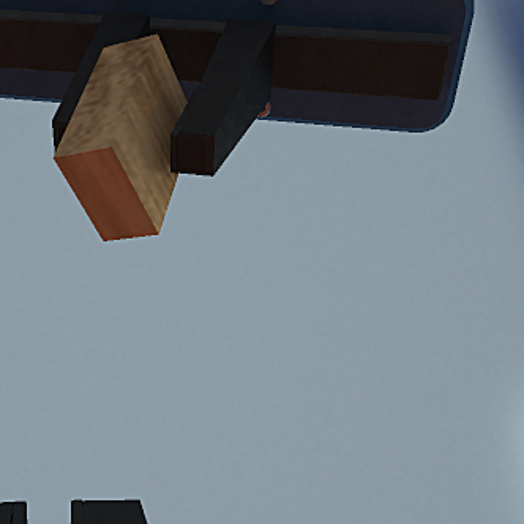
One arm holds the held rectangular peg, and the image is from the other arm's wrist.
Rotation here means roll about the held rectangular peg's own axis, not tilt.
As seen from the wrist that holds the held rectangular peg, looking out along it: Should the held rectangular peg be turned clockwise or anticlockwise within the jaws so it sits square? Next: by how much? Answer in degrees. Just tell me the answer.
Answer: Anticlockwise, 19°

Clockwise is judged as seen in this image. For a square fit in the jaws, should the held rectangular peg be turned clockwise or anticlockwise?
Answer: Clockwise
